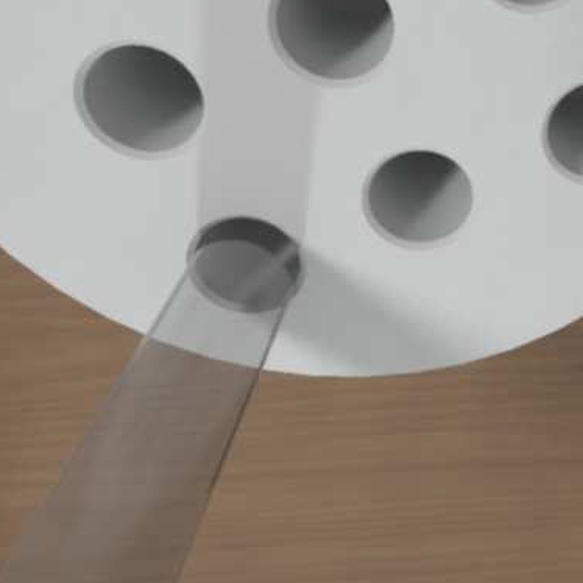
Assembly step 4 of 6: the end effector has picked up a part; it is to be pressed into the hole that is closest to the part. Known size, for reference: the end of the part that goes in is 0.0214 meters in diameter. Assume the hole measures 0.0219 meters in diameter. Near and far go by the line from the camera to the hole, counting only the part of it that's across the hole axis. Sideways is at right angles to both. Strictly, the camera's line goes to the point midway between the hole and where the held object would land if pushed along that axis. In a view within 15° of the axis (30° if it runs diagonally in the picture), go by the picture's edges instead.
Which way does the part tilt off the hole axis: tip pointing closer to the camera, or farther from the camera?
closer
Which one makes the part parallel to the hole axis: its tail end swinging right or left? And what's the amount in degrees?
right, 4°
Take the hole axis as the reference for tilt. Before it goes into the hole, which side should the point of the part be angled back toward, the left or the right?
It should be angled back toward the left.
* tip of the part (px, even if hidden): (241, 280)
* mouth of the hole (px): (246, 265)
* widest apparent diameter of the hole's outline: 108 px
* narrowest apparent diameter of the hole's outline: 87 px
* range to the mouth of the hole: 19.6 cm
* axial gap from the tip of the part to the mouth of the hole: 6 mm
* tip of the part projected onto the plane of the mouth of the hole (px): (246, 265)
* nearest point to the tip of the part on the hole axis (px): (241, 280)
